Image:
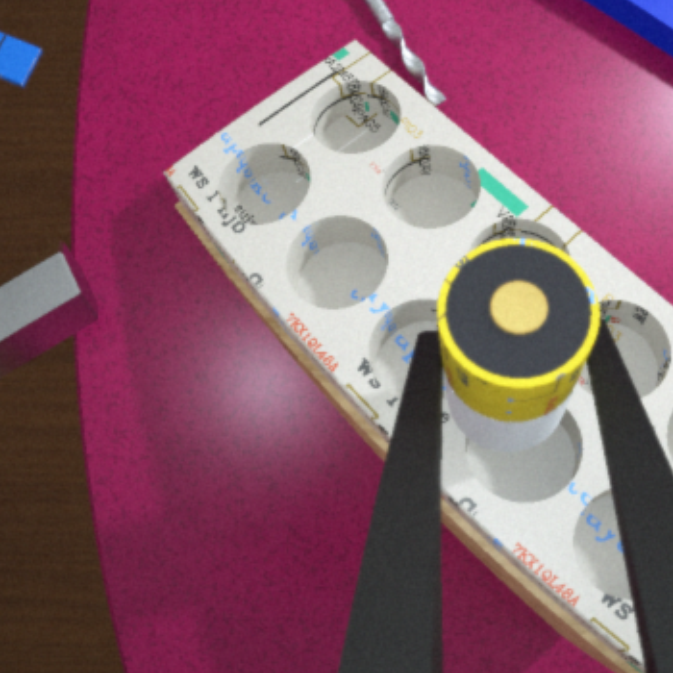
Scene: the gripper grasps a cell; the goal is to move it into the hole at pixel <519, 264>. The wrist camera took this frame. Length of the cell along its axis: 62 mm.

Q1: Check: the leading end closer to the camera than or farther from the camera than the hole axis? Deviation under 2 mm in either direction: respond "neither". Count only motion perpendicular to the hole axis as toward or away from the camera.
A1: Closer

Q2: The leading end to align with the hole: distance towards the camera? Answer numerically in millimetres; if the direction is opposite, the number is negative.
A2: -46

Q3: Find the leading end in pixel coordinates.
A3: [506, 395]

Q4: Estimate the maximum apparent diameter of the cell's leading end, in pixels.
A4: 118 px

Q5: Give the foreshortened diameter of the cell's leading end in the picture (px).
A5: 111 px

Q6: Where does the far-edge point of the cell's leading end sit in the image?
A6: [513, 340]

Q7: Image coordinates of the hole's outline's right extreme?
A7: [571, 270]

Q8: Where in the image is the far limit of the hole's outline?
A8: [525, 219]

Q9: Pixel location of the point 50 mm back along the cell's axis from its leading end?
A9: [515, 329]

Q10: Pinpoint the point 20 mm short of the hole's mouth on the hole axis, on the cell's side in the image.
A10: [523, 233]

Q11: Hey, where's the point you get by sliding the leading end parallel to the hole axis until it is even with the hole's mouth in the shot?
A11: [505, 403]
